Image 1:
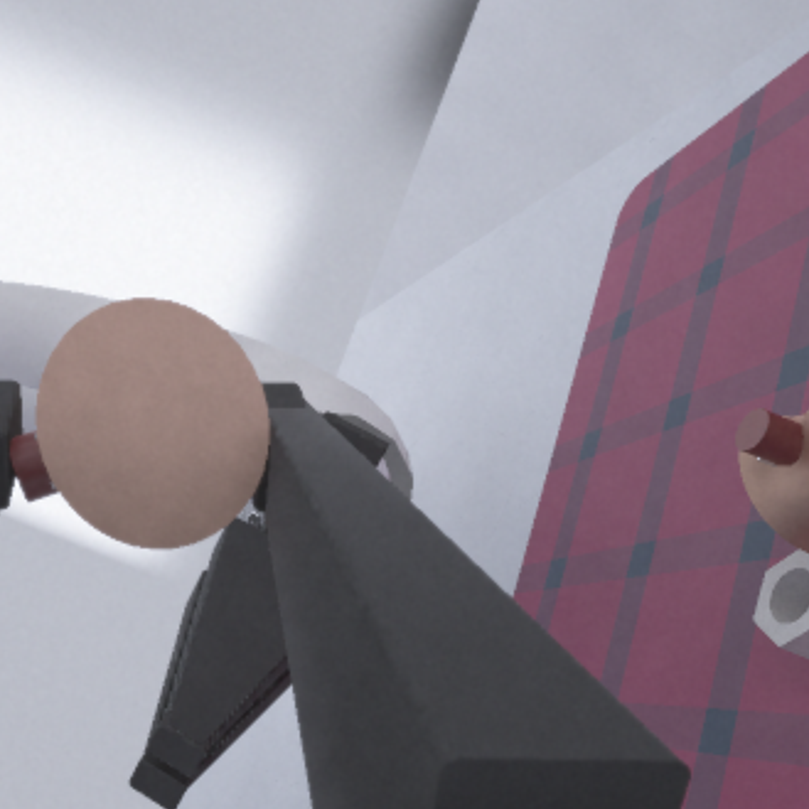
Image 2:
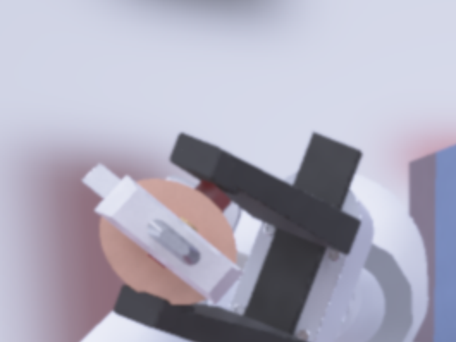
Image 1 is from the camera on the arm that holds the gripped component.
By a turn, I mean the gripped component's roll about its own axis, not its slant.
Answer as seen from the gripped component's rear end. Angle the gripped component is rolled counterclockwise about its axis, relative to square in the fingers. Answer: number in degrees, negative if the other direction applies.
19

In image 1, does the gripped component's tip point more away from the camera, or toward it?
away

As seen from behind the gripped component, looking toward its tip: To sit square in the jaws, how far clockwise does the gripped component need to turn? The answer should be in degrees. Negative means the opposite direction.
19

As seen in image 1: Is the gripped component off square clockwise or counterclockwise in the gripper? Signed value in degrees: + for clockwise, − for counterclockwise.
-19
